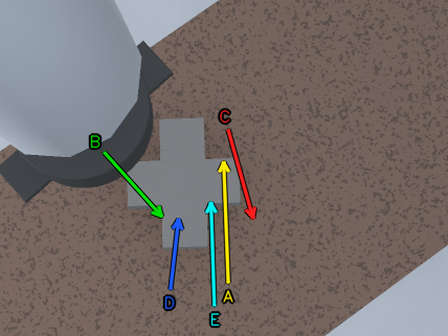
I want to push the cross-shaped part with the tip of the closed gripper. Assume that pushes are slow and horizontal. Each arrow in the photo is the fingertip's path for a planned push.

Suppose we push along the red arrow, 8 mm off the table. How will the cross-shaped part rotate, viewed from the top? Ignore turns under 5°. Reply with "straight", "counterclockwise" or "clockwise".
clockwise
